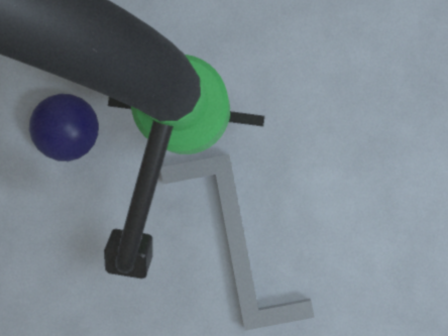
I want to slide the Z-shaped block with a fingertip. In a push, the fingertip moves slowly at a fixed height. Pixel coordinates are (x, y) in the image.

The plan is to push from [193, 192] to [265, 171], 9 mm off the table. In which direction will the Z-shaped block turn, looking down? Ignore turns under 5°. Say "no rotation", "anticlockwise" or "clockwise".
clockwise
